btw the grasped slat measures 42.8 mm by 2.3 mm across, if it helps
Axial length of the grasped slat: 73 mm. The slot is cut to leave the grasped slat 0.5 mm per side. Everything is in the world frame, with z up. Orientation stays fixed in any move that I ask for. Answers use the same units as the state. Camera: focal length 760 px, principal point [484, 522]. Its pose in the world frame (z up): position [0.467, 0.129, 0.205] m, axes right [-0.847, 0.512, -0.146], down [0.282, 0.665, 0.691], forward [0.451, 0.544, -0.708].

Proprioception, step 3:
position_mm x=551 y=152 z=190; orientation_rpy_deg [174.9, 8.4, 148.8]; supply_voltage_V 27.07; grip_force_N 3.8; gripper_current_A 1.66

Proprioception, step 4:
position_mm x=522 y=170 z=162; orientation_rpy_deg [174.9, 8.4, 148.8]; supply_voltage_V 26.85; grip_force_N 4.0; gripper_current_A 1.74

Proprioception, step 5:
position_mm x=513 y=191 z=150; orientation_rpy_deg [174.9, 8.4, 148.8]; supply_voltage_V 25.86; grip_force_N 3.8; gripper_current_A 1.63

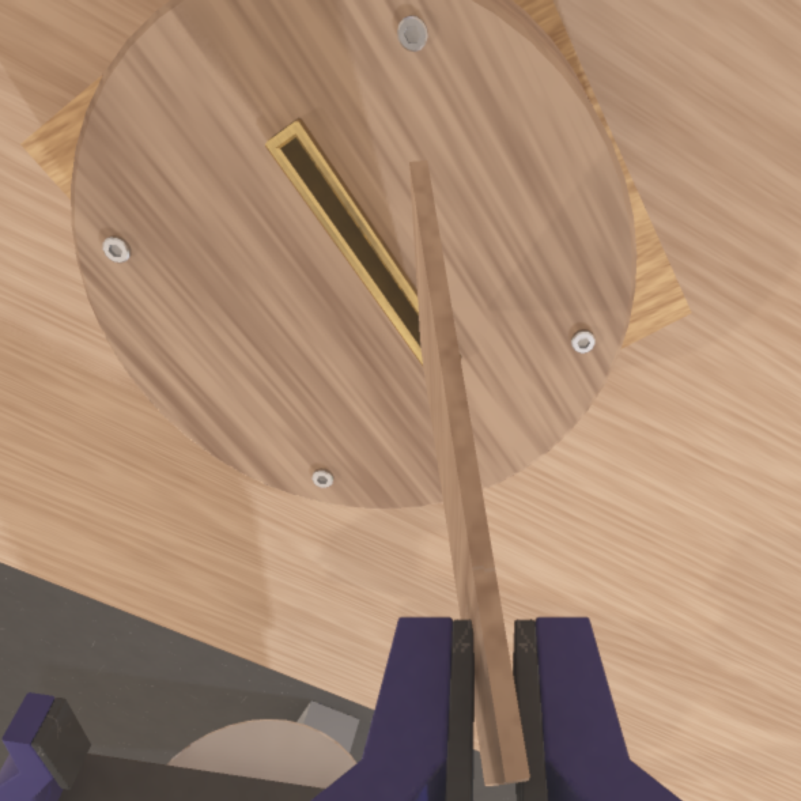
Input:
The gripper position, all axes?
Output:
x=513 y=191 z=150

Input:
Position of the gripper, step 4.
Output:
x=522 y=170 z=162

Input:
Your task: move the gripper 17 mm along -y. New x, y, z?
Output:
x=513 y=174 z=150
